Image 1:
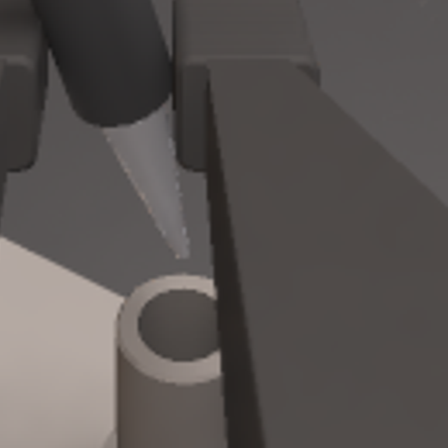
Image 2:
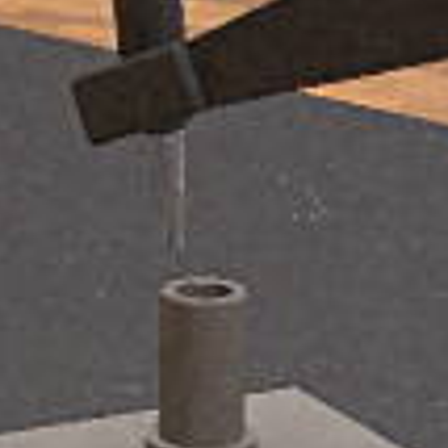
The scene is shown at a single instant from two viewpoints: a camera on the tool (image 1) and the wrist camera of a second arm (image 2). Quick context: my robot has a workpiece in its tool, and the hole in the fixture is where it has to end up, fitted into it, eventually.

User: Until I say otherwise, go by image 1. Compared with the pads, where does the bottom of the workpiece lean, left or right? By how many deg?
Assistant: Right, 14°

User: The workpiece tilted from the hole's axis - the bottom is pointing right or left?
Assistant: Right

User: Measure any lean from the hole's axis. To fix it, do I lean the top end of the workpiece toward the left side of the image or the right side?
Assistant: Right side

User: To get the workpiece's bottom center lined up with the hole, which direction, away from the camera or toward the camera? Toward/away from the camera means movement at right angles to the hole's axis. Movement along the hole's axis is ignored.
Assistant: Toward
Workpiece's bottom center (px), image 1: (182, 253)
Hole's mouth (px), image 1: (183, 324)
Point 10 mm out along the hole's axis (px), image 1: (184, 250)
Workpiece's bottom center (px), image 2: (176, 255)
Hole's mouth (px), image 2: (204, 290)
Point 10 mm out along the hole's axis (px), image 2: (205, 222)
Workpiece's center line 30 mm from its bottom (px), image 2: (154, 64)
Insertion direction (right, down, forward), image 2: [-0.03, 0.95, 0.30]
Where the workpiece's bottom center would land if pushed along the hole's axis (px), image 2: (175, 285)
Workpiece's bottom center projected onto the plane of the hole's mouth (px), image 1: (181, 284)

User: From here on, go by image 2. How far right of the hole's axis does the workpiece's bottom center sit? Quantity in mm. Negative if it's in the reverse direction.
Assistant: -4
